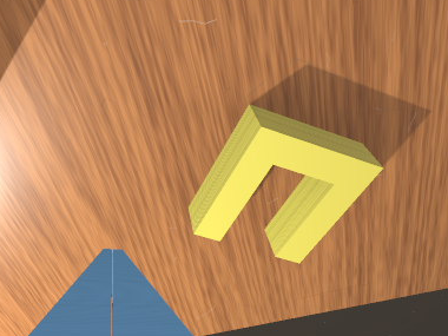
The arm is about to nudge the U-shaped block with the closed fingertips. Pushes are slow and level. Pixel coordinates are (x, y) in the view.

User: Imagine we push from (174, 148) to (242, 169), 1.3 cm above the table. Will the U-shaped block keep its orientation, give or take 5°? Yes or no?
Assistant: Yes
